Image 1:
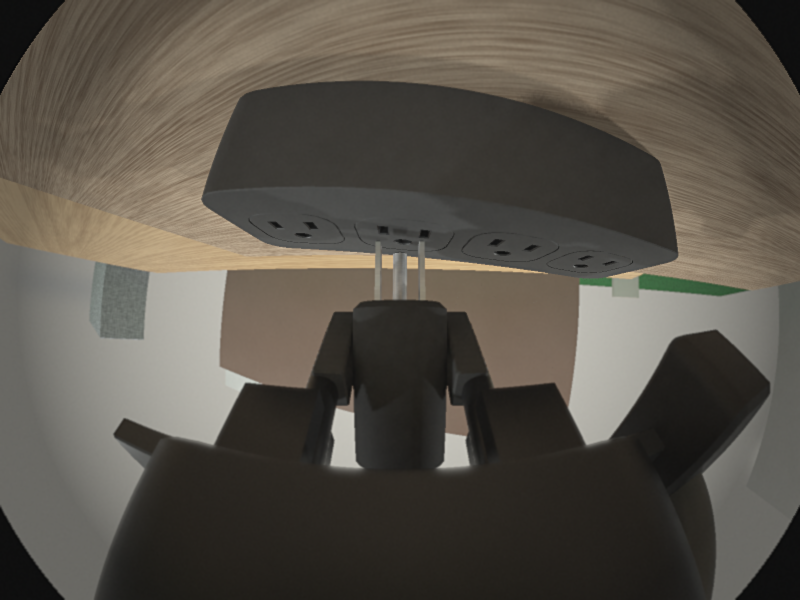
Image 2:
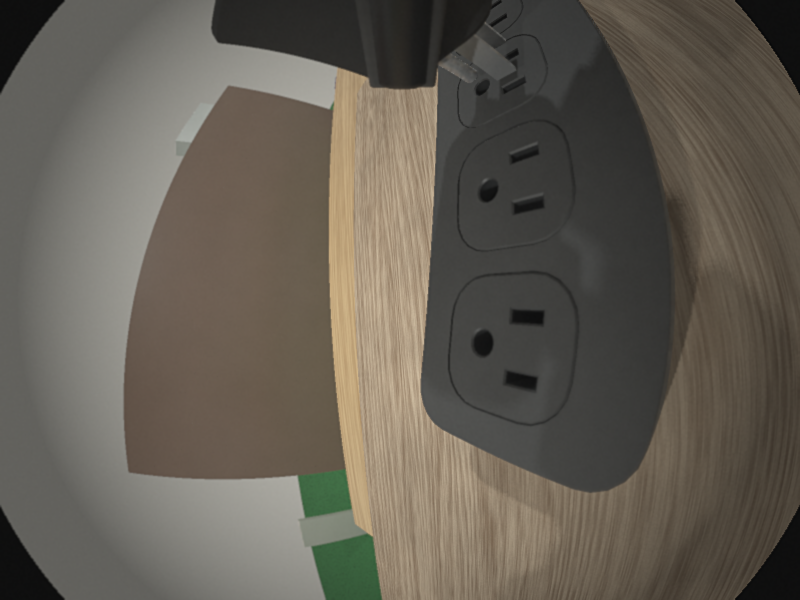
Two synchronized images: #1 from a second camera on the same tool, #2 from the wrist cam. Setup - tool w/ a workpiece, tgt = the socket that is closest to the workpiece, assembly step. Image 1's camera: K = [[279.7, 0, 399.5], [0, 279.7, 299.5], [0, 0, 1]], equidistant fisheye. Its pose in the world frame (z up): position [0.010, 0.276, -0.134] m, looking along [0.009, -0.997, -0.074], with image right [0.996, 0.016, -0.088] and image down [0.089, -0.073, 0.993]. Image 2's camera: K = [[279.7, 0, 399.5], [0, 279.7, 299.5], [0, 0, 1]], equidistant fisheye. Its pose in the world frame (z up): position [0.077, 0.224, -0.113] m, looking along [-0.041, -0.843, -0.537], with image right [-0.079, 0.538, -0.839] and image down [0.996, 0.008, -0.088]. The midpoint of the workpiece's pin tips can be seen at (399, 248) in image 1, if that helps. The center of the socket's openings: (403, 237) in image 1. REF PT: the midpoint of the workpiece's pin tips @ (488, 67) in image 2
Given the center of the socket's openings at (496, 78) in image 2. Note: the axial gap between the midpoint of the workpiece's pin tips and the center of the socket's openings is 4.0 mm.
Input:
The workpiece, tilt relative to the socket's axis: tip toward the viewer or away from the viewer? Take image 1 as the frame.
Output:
Away

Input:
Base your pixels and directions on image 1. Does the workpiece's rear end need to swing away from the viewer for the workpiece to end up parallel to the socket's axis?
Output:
Yes

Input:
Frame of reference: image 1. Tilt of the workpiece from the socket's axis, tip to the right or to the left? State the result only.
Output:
Left

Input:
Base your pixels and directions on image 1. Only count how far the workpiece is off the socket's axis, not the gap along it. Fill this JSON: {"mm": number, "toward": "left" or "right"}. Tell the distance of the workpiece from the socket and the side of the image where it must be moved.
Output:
{"mm": 0.8, "toward": "right"}

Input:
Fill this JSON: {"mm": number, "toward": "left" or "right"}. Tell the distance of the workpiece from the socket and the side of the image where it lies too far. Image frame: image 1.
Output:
{"mm": 0.8, "toward": "left"}
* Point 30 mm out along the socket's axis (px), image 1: (395, 330)
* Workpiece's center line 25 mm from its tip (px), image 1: (399, 327)
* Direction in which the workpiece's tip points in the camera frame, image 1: [0.00, -0.99, 0.11]
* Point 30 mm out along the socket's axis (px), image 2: (407, 20)
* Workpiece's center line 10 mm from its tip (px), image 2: (462, 49)
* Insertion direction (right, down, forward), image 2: [0.84, 0.09, 0.54]
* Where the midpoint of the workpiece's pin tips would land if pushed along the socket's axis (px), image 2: (497, 75)
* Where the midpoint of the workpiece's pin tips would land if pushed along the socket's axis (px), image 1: (401, 236)

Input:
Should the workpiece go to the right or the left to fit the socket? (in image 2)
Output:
It should go to the left.

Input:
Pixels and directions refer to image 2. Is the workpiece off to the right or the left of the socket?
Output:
It's off to the right.
